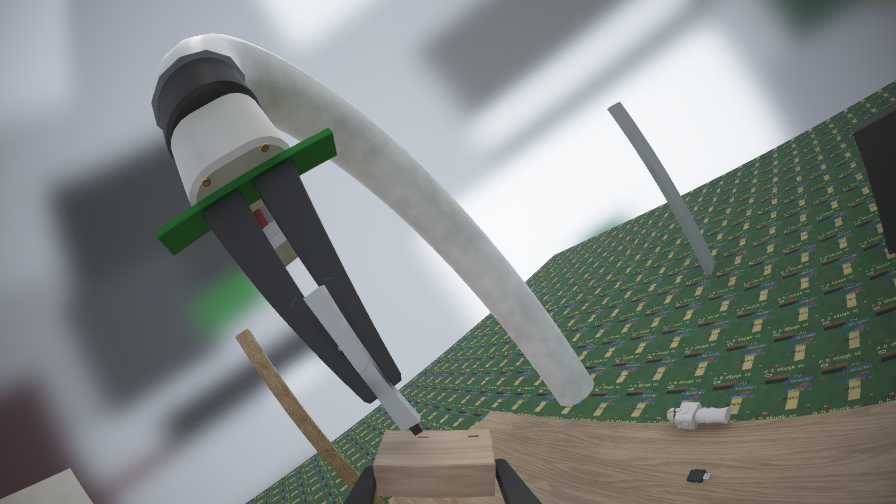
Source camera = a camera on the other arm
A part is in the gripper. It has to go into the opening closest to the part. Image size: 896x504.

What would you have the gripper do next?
Swing the part's rear end 32° to the right and 7° toward the viewer, pivoting on its tip. Roll it 3° clockwise, as seen from its rear end. Move the part 0.001 m to the right and 0.003 m away from the viewer. Then guide it straight in.
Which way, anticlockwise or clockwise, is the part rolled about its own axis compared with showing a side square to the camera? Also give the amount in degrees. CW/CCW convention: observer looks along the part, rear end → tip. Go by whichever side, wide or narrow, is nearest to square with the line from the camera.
Hard to tell from this view: somewhere between 60° clockwise and 12° clockwise. I'd look again from closer, or from another side.
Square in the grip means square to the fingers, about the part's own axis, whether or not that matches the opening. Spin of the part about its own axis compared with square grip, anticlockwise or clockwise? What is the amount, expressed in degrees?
Can't tell exactly from this view: probably between 59° clockwise and 11° clockwise. A closer look or another angle would help.
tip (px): [419, 433]
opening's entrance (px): [423, 437]
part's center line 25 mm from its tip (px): [379, 384]
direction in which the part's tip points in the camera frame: [0.57, 0.82, 0.00]
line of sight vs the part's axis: 70°
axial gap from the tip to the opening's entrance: 0.004 m
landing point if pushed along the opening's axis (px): [419, 441]
